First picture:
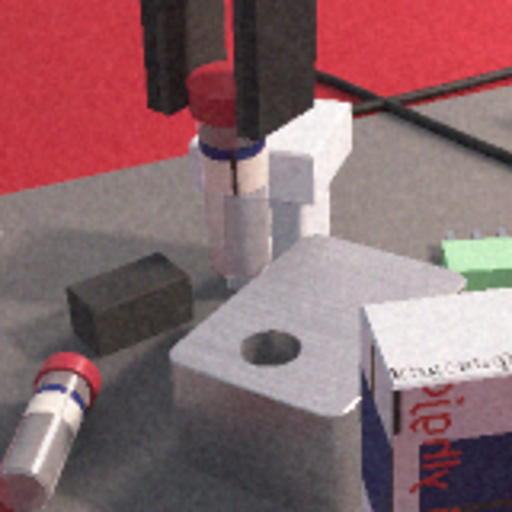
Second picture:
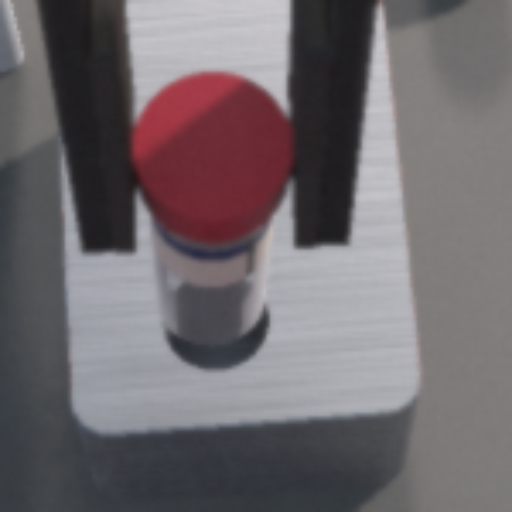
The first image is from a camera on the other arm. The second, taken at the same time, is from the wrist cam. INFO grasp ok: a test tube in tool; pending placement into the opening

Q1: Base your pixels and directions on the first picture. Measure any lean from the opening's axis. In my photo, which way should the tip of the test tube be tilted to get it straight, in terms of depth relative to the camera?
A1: Toward the camera
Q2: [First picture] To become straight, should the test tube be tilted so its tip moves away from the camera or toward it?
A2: It should be tilted so its tip moves toward the camera.
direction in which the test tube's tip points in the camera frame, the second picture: [0.00, 0.23, 0.97]
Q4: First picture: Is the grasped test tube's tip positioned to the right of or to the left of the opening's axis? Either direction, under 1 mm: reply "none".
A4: left
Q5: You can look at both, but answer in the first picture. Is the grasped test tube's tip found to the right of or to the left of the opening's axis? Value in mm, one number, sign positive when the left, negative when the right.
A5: 5.3
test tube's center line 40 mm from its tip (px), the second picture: (212, 163)
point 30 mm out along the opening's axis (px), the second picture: (206, 226)
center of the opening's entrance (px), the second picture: (215, 320)
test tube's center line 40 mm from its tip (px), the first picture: (229, 99)
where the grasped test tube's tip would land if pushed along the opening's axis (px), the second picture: (218, 379)
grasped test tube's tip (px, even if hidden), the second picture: (209, 295)
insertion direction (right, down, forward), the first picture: [0.04, 0.86, 0.52]
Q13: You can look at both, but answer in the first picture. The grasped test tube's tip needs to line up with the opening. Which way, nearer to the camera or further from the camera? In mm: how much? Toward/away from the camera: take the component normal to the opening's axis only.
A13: further, 7.0 mm
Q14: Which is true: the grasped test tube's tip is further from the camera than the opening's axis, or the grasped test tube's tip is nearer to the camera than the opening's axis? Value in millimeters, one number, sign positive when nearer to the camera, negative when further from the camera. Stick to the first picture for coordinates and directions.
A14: 7.0
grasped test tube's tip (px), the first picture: (241, 261)
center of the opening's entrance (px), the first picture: (270, 348)
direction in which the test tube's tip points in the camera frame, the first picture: [0.04, 0.81, 0.58]
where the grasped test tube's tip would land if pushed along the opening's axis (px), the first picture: (248, 367)
